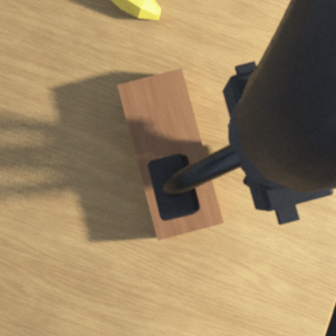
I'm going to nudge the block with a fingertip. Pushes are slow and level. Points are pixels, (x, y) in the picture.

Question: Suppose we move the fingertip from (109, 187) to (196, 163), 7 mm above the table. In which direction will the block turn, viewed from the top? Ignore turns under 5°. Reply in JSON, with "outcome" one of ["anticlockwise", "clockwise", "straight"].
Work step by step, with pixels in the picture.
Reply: In the picture, it goes mostly right.
The center of mass is at (169, 154).
The push's line passes below the center of mass.
Pushing right, below the center of mass, turns it counterclockwise.
Answer: {"outcome": "anticlockwise"}
